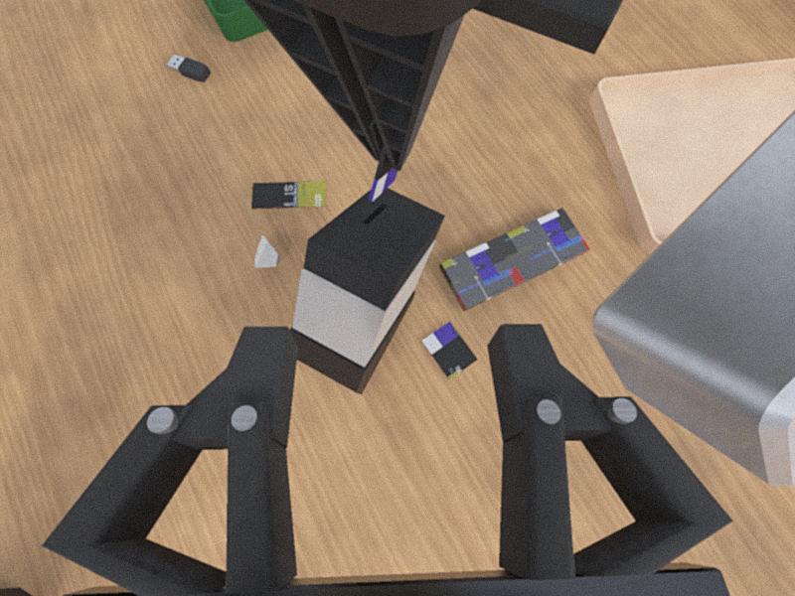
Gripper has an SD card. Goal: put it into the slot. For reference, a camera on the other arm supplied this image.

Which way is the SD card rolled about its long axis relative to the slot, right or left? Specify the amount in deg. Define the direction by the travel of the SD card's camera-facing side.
2° left

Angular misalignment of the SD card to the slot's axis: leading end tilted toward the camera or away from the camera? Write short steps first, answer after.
Leading end at [382, 190]
10 mm back along its center line: [387, 172]
If it were straight, that would be at [387, 171]
The difference has a component of 1.0 px toward the camera
At about 0.93 px/mm, that's 1.0 / 0.93 = 1.1 mm
Its back end leans asin(1.1 / 10) = 6° that way, so its leading end points away from the camera
Answer: away

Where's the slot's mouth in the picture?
[375, 213]

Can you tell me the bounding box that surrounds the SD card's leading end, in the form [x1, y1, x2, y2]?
[368, 179, 394, 201]

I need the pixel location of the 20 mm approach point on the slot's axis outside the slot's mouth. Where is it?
[385, 177]

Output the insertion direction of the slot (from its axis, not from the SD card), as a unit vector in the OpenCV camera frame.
[-0.28, 0.70, 0.66]

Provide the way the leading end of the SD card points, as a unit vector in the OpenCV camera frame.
[-0.27, 0.63, 0.73]

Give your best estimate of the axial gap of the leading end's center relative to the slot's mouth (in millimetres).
13.3

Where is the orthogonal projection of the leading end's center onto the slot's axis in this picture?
[382, 190]

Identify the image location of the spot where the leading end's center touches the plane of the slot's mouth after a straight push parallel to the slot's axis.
[375, 213]
